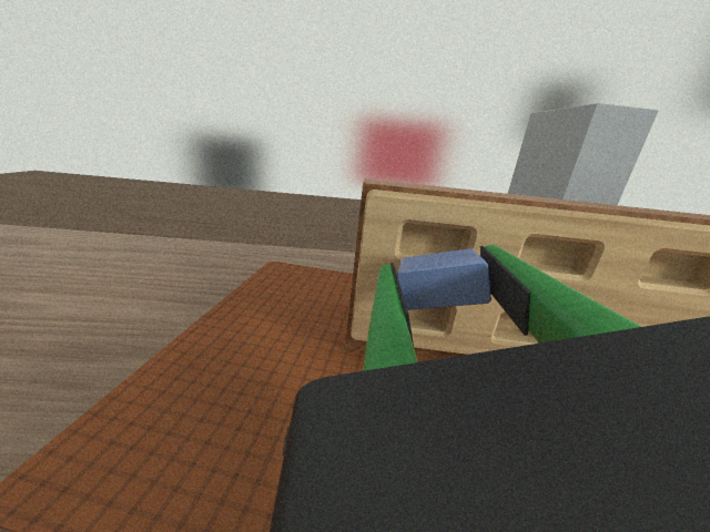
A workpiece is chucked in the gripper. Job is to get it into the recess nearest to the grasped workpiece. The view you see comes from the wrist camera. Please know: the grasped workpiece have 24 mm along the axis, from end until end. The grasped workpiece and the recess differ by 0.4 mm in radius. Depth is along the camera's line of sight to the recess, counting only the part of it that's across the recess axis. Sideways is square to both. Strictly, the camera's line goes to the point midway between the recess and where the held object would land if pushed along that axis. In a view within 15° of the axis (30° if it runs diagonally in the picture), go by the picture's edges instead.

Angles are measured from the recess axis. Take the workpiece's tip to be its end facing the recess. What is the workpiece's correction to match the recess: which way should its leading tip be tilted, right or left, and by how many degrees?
Left, 3.1 degrees
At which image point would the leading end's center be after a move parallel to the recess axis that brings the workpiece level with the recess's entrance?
x=433, y=258
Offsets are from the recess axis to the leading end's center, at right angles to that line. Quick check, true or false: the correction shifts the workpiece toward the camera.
True
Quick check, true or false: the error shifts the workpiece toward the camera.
False
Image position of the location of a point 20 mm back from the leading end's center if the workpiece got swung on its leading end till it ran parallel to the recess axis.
x=450, y=292
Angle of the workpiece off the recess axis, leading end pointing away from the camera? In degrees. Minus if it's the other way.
11.7
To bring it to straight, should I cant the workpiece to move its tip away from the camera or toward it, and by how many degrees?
Tip toward the camera, 11.7°
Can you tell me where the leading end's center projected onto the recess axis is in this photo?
x=440, y=253
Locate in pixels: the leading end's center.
x=438, y=269
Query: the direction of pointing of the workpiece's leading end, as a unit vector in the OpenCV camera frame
[0.23, -0.22, 0.95]
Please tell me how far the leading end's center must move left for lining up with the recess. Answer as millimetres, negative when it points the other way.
-3.7
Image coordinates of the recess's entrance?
x=435, y=243
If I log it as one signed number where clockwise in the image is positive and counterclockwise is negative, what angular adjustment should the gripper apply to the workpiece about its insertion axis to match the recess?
17.4°
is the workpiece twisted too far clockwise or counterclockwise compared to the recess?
counterclockwise
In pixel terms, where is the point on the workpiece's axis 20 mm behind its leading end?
x=442, y=284
